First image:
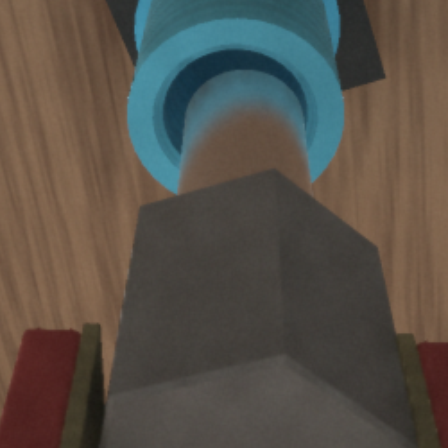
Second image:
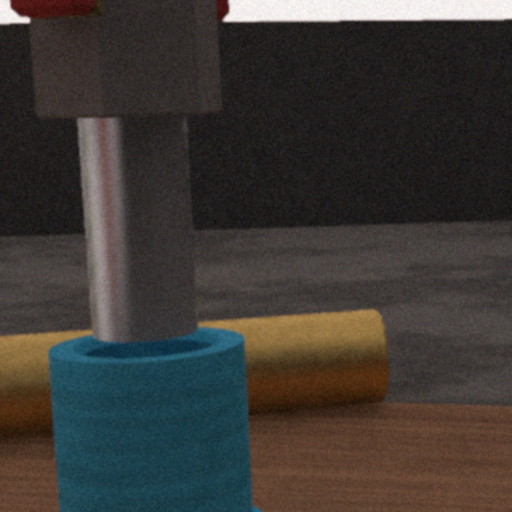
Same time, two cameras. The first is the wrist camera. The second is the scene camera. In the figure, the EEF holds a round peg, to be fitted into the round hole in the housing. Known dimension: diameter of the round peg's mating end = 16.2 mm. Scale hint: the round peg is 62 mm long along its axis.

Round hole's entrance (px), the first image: (234, 119)
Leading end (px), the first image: (243, 123)
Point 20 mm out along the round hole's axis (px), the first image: (233, 197)
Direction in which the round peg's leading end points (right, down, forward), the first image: [0.07, -0.51, 0.86]
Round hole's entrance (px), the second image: (148, 343)
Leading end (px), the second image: (146, 332)
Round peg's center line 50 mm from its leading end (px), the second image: (126, 13)
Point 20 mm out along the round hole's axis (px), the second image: (141, 220)
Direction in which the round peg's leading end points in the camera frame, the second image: [0.02, 0.99, 0.14]
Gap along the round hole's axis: 2.1 mm
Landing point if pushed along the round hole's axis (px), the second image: (147, 345)
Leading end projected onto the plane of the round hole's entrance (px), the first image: (243, 115)
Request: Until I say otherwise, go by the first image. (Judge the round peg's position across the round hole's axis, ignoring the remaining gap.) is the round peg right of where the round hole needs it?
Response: yes
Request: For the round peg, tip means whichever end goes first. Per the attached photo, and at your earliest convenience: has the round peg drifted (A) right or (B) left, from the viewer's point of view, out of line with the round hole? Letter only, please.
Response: A
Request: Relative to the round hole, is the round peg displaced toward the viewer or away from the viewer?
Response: Toward the viewer
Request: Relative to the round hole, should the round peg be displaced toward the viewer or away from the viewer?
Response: Away from the viewer
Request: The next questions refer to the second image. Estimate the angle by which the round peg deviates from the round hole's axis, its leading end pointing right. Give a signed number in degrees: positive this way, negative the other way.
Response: 0
